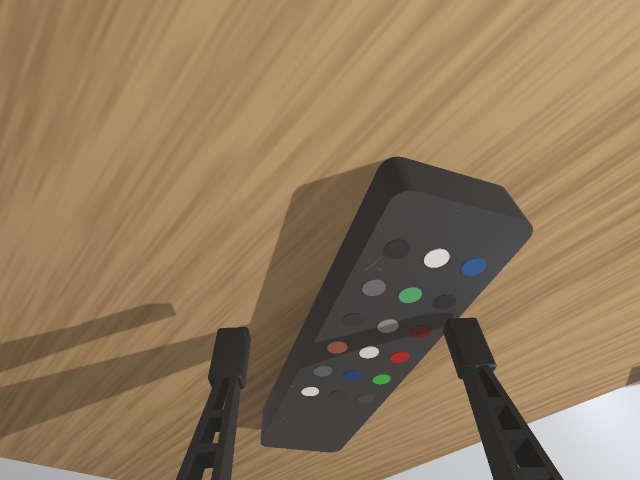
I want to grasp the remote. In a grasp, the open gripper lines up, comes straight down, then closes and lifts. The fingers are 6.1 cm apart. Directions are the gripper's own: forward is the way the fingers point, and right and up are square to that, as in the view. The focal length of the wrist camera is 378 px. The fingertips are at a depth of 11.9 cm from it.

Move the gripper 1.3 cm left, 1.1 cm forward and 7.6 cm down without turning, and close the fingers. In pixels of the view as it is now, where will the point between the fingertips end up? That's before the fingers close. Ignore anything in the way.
(312, 407)

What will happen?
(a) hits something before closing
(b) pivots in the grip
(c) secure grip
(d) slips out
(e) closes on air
c

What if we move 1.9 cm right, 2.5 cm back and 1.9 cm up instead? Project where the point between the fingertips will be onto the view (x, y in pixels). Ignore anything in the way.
(440, 368)

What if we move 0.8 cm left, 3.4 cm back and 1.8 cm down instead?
(327, 471)
